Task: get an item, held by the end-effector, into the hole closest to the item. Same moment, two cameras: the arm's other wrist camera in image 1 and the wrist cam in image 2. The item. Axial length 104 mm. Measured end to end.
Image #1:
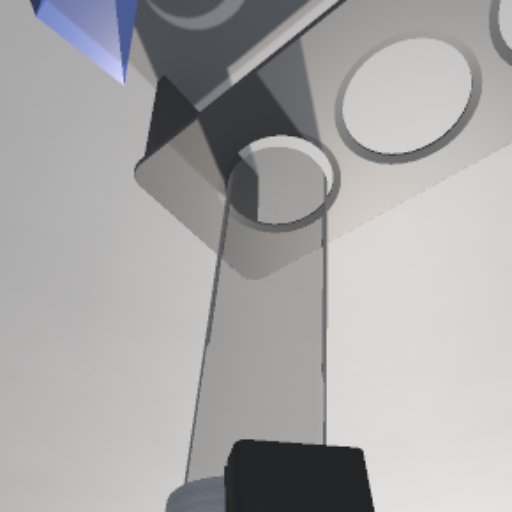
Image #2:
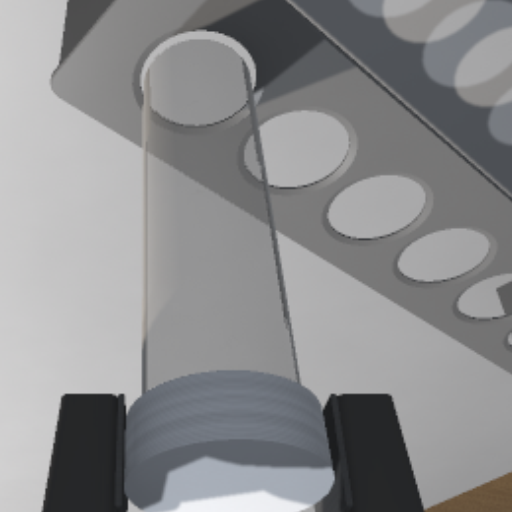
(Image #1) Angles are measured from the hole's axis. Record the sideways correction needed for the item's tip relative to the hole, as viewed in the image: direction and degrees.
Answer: Left, 3.0°
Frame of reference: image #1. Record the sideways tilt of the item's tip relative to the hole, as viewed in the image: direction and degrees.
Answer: Right, 3.0°
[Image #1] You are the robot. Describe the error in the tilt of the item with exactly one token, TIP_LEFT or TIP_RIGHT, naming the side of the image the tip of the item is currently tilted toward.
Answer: TIP_RIGHT
